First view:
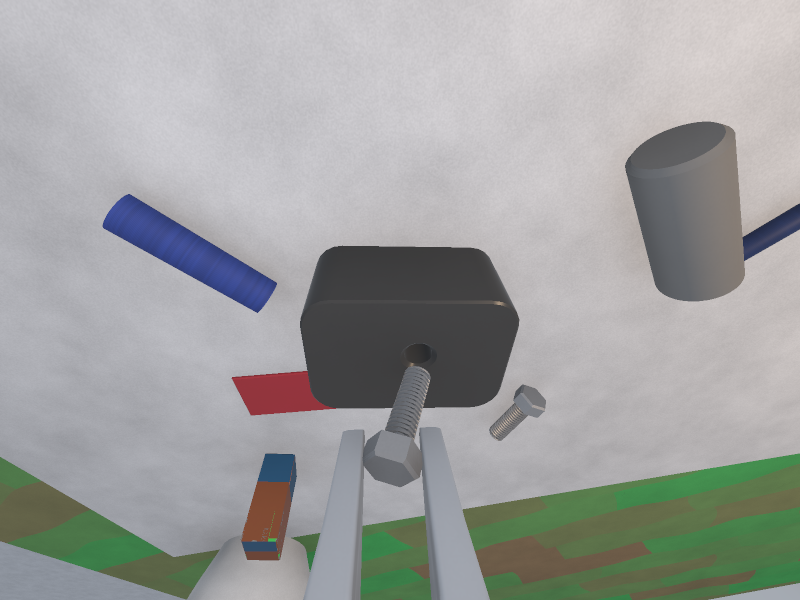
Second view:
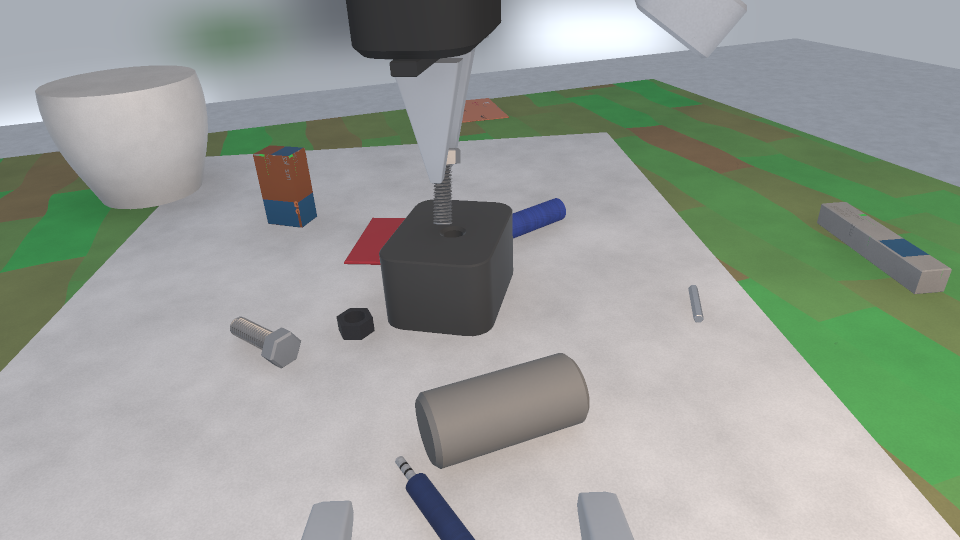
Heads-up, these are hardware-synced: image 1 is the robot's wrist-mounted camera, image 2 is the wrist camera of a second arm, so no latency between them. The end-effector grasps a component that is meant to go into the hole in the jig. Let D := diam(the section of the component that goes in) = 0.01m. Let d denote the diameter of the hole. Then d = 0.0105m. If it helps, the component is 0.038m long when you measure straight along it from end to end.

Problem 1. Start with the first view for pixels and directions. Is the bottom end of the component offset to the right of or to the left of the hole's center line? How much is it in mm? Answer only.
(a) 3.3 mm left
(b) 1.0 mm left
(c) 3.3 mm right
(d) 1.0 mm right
b

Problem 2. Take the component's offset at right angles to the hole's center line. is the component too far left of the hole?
yes

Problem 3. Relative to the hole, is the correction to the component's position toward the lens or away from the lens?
Toward the lens

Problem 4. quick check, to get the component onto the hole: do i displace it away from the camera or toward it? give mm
toward the camera, 5.1 mm

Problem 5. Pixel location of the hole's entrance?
(418, 356)

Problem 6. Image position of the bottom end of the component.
(417, 374)

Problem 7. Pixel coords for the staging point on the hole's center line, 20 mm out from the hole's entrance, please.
(423, 400)

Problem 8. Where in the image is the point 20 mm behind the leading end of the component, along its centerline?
(403, 420)

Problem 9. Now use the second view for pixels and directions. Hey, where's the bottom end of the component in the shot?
(442, 223)

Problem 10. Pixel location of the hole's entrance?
(452, 231)

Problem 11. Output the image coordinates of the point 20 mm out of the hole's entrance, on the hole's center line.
(450, 195)

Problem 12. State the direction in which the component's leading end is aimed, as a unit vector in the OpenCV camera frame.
[-0.01, 0.98, 0.20]

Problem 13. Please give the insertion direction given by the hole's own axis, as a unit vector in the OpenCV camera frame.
[0.04, 0.87, 0.48]

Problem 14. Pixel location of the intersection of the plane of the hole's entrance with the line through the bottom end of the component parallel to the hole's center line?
(443, 230)

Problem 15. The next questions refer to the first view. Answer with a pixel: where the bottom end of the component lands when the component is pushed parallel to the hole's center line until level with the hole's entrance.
(416, 366)

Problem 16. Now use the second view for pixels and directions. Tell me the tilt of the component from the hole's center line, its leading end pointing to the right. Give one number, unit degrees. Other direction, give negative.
-4

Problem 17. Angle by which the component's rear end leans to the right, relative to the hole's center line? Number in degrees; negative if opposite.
+4
